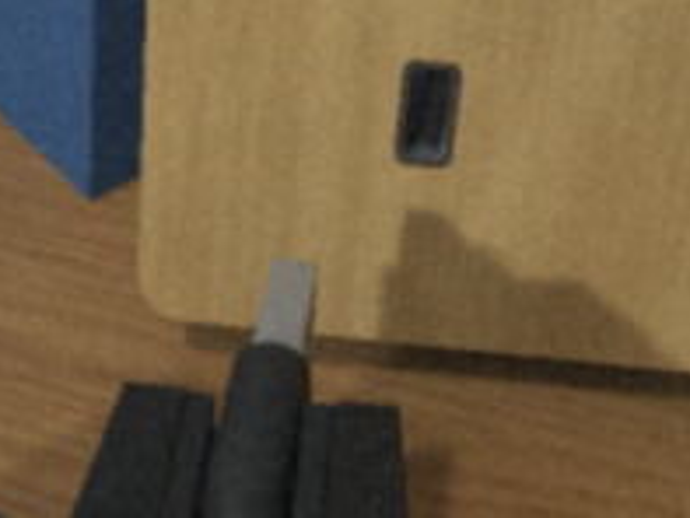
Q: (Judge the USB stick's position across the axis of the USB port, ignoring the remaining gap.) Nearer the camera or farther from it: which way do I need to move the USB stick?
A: Nearer the camera.

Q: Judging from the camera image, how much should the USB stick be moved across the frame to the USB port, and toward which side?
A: 12.9 mm toward the right

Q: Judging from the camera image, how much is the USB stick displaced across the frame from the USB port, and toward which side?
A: 12.9 mm toward the left

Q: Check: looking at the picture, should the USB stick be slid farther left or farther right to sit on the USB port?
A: Farther right

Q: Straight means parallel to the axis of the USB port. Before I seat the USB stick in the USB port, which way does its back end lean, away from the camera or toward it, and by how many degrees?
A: Away from the camera, by 3 degrees.

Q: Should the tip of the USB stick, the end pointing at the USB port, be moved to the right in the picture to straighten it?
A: No
